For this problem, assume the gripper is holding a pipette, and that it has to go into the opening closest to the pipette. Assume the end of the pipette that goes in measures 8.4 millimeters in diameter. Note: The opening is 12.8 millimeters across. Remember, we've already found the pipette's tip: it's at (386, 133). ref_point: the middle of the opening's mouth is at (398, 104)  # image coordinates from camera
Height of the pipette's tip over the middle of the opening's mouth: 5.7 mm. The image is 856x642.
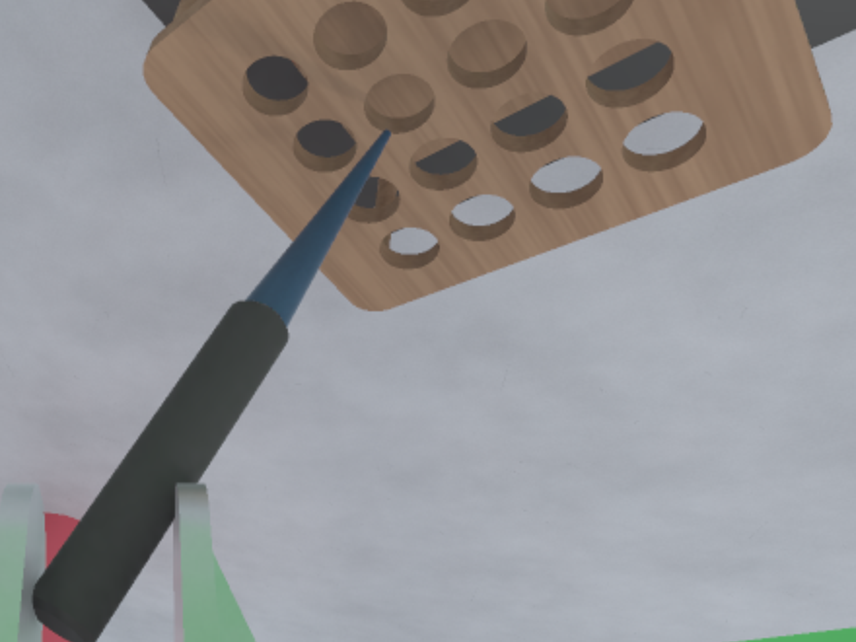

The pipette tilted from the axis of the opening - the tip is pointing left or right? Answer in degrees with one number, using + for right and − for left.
17
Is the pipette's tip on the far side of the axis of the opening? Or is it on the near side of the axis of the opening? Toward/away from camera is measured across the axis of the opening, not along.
far side
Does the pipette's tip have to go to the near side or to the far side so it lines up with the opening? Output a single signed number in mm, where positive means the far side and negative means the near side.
-2
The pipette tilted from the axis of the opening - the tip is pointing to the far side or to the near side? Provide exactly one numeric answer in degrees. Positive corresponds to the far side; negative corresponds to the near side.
3
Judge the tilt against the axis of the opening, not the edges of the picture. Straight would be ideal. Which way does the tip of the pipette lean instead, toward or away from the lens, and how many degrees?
Away from the lens, 3°
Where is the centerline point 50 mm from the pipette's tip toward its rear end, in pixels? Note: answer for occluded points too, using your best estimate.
(266, 313)
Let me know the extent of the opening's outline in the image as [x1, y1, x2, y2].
[364, 73, 435, 133]
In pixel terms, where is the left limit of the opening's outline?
(363, 104)
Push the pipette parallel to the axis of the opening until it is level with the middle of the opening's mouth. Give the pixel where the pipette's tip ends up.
(389, 113)
